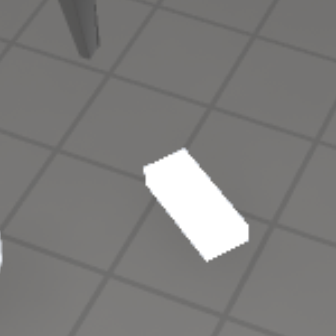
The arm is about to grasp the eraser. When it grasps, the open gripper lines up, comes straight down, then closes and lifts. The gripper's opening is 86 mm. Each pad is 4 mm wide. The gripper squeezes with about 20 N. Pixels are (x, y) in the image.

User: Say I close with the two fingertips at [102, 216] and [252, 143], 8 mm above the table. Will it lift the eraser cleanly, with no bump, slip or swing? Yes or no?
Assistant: Yes
